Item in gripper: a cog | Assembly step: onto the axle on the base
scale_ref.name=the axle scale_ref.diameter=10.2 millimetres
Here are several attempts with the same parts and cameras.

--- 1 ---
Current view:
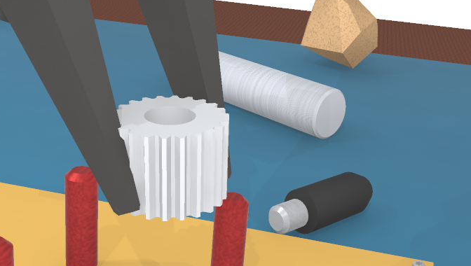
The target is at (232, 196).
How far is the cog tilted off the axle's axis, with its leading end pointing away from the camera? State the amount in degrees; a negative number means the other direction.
3
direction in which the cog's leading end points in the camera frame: [-0.04, 0.92, 0.39]

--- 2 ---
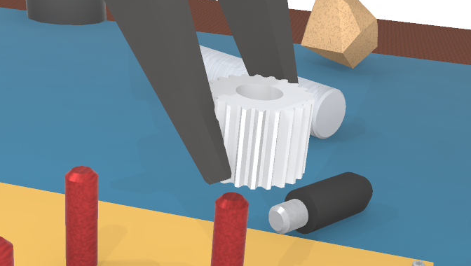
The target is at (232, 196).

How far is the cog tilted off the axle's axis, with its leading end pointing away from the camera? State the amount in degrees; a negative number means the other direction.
3
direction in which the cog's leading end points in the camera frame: [-0.10, 0.92, 0.39]
